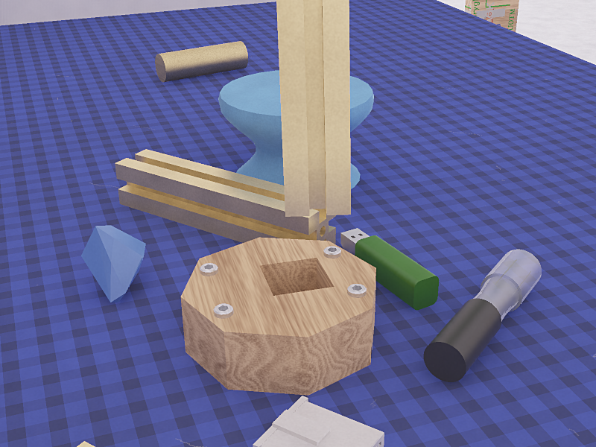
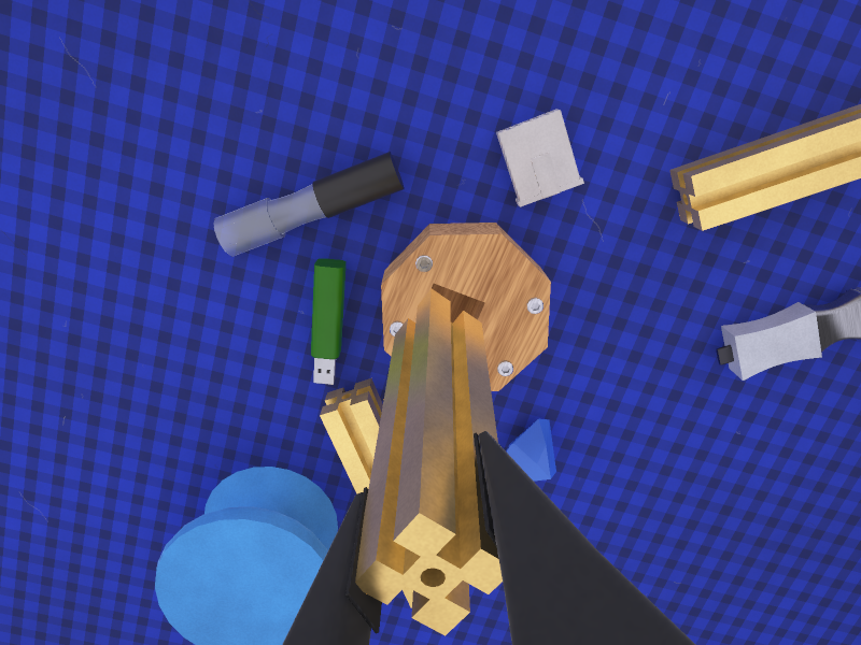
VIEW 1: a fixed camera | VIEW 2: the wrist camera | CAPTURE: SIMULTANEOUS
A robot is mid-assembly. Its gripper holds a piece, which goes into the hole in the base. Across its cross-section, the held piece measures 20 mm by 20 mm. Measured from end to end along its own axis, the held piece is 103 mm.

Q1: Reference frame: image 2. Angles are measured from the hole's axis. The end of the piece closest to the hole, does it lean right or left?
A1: It leans right.
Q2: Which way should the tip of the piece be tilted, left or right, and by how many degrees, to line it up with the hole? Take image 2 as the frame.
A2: Left, 1.8 degrees
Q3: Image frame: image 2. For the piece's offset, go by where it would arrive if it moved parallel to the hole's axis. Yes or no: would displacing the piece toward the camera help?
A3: No
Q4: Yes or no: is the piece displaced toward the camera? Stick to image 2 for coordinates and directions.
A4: Yes
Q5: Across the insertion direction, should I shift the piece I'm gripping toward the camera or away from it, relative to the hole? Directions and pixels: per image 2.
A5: I should shift it away from the camera.
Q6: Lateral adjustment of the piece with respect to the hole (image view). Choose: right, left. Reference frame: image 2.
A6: Right
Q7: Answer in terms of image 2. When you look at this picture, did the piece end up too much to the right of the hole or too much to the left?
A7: left
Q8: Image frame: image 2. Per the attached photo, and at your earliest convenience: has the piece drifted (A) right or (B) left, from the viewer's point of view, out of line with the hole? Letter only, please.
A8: B
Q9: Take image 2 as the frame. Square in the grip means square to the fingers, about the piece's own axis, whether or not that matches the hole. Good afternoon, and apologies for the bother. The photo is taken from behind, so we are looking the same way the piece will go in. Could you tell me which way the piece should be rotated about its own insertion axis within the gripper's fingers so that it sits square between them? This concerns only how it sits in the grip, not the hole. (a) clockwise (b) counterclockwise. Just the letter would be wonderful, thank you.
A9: a
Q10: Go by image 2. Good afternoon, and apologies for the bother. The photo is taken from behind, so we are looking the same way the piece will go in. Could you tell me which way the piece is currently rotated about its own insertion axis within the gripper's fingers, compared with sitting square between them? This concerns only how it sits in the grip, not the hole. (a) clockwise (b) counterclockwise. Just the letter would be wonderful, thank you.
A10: b
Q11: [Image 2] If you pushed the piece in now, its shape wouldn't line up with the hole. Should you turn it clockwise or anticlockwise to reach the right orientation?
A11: Turn it anticlockwise.
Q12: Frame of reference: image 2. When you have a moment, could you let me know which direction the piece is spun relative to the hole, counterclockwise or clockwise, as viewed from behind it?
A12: Clockwise
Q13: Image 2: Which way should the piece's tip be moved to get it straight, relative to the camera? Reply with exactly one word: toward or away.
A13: away
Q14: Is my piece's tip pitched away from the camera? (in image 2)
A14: No.
